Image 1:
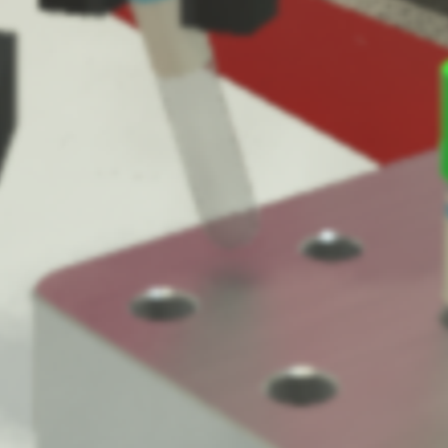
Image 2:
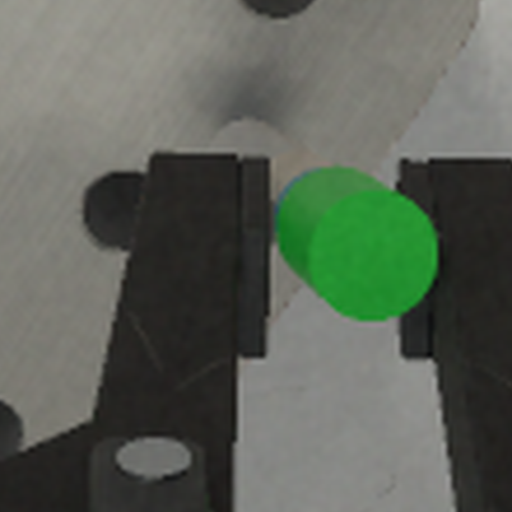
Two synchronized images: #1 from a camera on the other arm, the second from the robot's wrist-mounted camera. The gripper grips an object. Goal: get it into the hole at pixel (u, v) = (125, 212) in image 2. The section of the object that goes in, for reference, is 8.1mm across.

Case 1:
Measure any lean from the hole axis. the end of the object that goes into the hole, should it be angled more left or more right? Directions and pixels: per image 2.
right

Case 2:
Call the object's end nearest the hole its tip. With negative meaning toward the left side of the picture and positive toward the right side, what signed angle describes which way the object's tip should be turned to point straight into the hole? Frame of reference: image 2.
+8°

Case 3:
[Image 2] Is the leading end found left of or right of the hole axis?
Right

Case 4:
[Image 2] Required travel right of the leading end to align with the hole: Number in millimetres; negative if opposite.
-11.1

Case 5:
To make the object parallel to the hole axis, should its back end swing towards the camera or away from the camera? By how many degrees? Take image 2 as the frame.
Away, 17 degrees

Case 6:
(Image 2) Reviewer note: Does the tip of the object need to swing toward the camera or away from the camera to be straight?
The tip needs to swing 17° toward the camera.

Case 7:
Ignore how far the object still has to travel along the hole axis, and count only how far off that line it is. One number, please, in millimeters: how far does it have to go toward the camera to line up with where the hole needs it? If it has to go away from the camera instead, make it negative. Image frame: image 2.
-7.8 mm

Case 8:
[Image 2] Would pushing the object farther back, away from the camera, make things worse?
No
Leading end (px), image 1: x=237, y=242
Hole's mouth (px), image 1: x=331, y=248
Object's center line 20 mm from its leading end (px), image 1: x=201, y=123
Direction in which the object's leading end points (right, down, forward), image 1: [0.21, 0.90, 0.39]
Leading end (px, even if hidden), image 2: x=242, y=156
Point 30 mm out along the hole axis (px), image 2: x=107, y=356
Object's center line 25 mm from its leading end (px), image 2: x=287, y=190
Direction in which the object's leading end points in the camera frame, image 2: [-0.21, 0.00, 0.98]
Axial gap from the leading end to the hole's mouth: 2.1 mm
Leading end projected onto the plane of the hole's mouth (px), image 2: x=242, y=147
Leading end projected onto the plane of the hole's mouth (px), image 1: x=237, y=256

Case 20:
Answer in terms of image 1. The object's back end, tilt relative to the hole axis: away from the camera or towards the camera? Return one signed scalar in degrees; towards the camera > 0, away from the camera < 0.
+12

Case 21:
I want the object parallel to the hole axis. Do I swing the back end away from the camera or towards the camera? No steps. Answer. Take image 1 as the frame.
Away
